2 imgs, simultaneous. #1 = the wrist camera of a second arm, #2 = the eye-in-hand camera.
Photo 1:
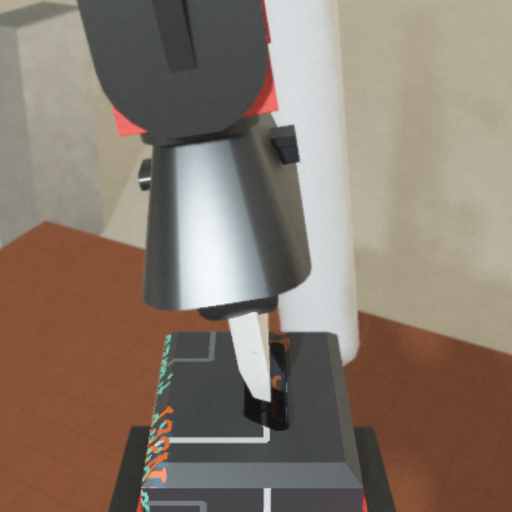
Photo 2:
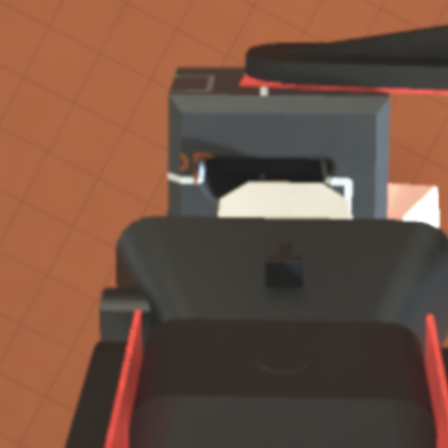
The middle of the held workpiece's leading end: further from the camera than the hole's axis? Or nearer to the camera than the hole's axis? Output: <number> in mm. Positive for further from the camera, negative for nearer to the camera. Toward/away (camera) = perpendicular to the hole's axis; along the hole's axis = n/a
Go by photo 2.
0.9
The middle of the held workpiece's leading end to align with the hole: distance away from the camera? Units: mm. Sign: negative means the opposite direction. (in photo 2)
-0.9
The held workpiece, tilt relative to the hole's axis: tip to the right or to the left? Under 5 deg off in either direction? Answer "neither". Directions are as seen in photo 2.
neither
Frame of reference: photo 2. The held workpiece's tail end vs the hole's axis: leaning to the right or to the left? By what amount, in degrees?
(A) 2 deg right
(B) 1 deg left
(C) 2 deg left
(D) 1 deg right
C
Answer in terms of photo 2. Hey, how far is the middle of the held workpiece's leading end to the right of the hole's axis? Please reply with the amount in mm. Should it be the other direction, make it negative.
3.5
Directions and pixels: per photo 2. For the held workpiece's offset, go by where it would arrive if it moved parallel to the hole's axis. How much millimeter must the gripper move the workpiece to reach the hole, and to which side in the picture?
3.5 mm to the left
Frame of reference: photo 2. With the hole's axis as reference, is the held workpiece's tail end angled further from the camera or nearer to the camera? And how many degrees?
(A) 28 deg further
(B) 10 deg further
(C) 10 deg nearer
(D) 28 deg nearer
B
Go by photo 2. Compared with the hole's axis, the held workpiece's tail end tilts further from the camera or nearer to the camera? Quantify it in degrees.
10 deg further
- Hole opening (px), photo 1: (265,379)
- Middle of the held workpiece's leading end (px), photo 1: (261,377)
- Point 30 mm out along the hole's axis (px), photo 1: (266,222)
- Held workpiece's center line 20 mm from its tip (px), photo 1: (240,272)
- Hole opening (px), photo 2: (263,180)
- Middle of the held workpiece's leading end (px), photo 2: (285,190)
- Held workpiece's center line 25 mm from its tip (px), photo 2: (284,272)
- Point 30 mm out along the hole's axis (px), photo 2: (264,244)
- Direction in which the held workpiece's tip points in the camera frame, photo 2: [0.02, -0.25, 0.97]
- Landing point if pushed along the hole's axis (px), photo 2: (284,184)
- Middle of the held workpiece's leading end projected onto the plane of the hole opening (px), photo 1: (261,393)
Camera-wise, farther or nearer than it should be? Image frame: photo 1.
Nearer
